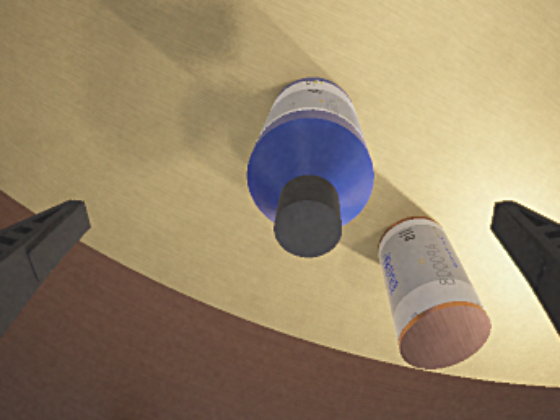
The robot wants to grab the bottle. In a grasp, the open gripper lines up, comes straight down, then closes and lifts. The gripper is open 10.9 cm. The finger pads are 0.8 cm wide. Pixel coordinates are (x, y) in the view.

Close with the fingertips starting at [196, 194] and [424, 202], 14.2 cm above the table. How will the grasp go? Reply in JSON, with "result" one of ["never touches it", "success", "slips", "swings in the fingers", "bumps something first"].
{"result": "success"}
